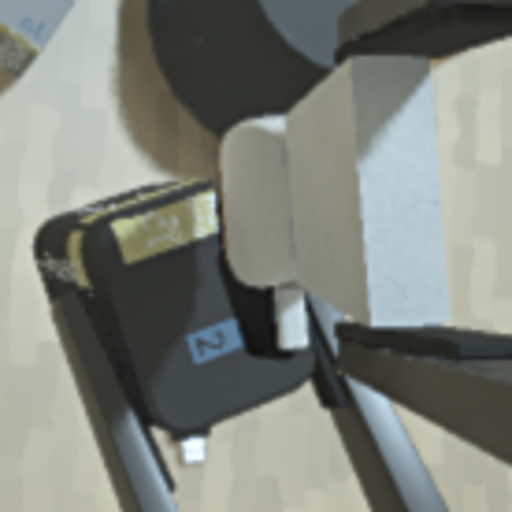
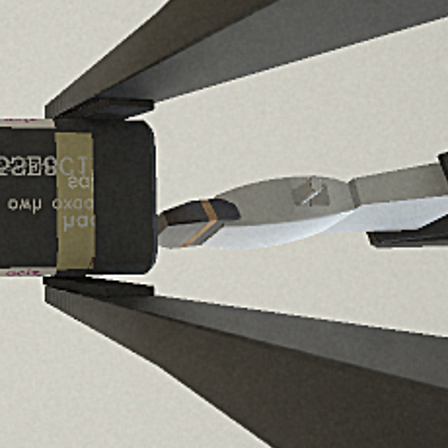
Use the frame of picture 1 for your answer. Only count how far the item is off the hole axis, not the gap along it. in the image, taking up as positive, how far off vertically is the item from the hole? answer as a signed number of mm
+14 mm
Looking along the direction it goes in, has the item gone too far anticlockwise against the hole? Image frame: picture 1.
No
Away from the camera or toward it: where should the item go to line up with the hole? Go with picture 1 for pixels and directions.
Away from it
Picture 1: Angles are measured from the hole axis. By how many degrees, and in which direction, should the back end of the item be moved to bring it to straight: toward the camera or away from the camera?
6°, away from the camera
